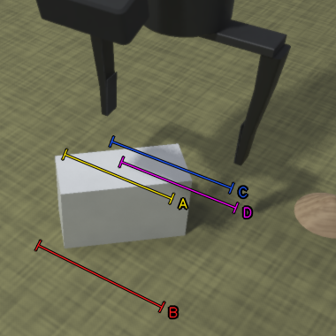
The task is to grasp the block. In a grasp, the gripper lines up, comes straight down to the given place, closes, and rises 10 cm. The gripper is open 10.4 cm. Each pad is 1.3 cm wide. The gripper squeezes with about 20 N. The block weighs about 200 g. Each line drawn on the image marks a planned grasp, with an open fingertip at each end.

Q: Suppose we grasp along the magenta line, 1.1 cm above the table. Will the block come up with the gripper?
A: No
